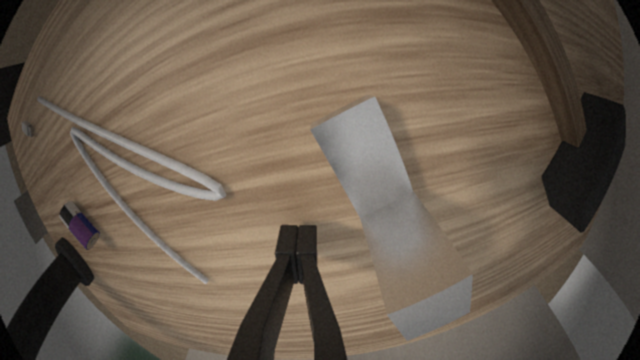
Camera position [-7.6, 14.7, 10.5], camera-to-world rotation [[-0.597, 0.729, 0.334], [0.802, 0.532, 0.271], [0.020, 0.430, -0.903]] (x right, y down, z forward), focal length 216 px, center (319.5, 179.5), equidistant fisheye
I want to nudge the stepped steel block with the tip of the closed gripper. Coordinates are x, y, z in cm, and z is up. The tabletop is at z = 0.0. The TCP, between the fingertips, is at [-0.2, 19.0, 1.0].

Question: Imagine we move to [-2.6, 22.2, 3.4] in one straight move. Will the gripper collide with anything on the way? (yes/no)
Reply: yes
